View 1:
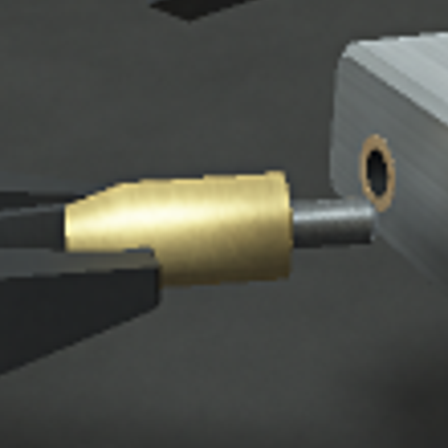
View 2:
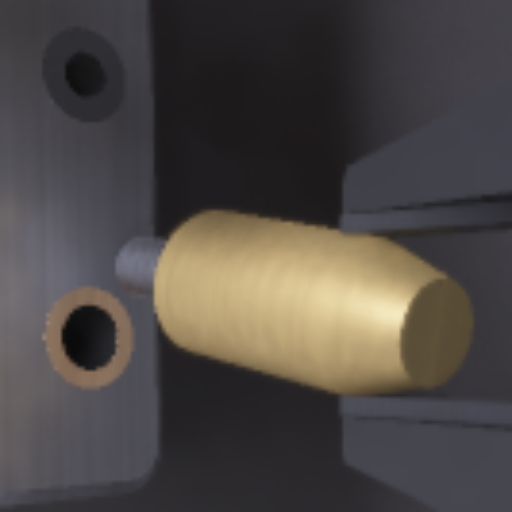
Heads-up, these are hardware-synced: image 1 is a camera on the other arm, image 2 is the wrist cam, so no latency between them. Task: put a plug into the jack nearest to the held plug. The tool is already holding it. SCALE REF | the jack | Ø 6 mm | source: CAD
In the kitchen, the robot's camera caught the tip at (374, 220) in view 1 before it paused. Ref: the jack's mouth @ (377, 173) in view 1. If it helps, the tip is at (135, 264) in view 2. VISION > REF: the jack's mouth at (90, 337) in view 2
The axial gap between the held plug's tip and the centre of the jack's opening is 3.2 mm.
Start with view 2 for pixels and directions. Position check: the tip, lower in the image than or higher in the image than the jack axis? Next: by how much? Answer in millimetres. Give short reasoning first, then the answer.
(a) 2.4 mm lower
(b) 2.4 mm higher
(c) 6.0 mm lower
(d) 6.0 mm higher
Tip at (135, 264), jack at (90, 337)
Gap along the axis ≈ 3.2 mm
Pushed straight in, it lands at (115, 268)
Its miss has a component of 65.6 px up in the image
Scale that way ≈ 10.87 px/mm
Offset = 65.6 / 10.87 = 6.0 mm
=> d
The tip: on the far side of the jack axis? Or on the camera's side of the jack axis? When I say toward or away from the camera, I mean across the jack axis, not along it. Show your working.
View 2: tip at (135, 264), jack at (90, 337)
View 1: tip at (374, 220), jack at (377, 173)
Let g be the gap along the axis, d the offset away from view 2's camera, and s the offset downward in view 2
s ≈ -6.0 mm
In view 2 it looks 4.6 mm out along the axis: 0.55 g + 0.84 d + 0.04 s = 4.6
In view 1 it looks 0.8 mm out along the axis: 0.9 g + 0.14 d + 0.42 s = 0.8
Solving: g = 3.1 mm, d = 3.7 mm
=> Far side
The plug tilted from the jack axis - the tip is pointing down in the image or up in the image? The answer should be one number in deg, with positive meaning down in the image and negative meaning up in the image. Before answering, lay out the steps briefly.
Tip at (135, 264)
30 mm back along its center line: (374, 318)
If it were straight, that would be at (370, 228)
The difference has a component of 90.6 px down in the image
At about 13.23 px/mm, that's 90.6 / 13.23 = 6.8 mm
Its tail end leans asin(6.8 / 30) = 13° that way, so its tip points up in the image
=> -13
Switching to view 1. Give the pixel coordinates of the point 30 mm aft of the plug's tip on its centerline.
(122, 237)
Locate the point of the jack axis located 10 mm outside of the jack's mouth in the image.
(301, 184)
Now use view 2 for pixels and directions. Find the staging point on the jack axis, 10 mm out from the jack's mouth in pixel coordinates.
(156, 331)
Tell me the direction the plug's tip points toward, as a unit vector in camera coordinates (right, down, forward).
[-0.74, -0.15, 0.66]
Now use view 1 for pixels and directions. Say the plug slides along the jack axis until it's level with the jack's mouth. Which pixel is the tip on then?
(399, 216)
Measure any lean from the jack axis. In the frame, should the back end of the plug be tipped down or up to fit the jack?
down
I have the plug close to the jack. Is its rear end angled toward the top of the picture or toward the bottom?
Top
